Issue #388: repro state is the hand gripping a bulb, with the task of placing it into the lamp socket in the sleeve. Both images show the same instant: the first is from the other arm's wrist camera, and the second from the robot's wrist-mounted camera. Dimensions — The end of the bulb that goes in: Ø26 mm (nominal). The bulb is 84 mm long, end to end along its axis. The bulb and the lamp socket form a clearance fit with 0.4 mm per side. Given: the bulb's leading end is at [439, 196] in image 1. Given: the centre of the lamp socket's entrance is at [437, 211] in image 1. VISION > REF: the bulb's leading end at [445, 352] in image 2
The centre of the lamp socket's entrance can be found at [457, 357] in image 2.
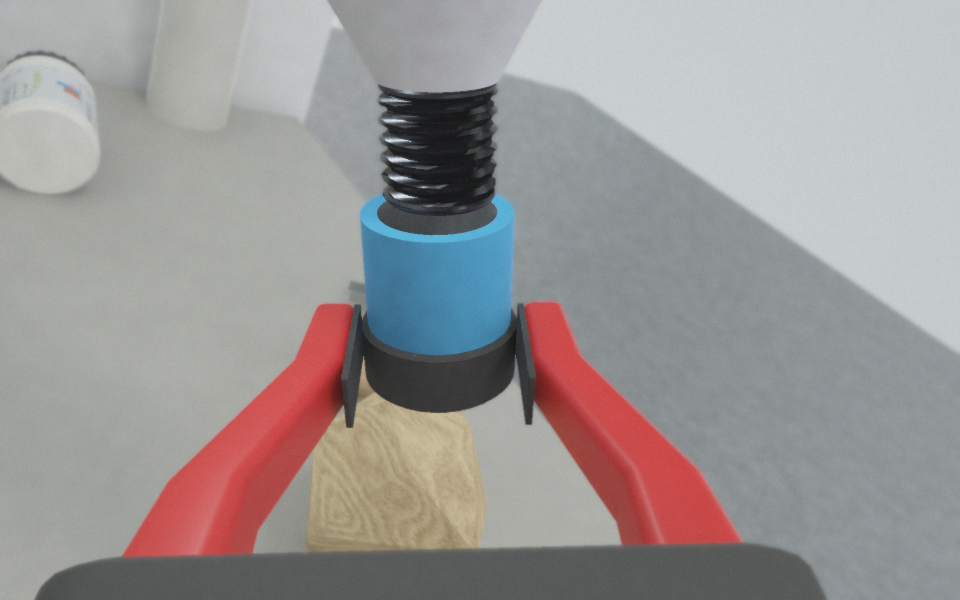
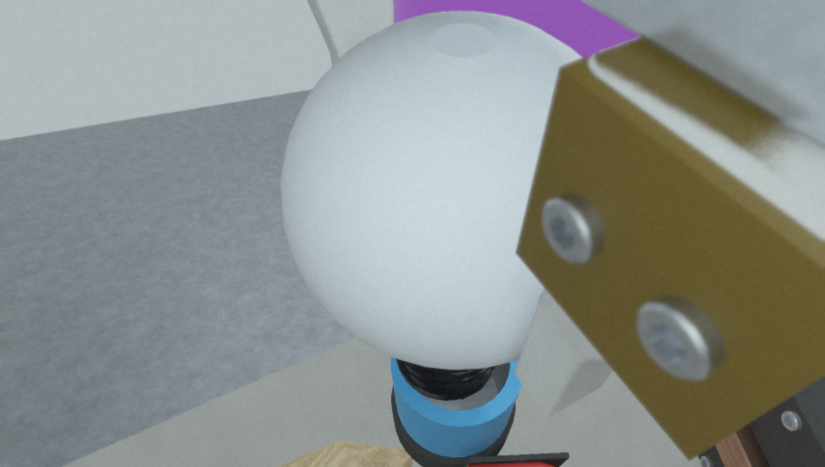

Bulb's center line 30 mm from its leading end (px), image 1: [436, 58]
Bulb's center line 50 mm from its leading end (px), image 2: [452, 227]
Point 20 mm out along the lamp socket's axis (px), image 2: [461, 319]
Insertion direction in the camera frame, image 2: [0.03, 0.63, 0.78]
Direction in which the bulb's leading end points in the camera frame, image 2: [0.03, 0.62, 0.78]
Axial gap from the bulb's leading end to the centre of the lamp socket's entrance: 2.3 mm
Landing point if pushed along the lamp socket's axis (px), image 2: [445, 356]
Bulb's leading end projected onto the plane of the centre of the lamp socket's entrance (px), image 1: [439, 206]
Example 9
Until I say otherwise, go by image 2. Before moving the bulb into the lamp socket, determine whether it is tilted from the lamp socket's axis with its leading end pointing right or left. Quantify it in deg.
0°
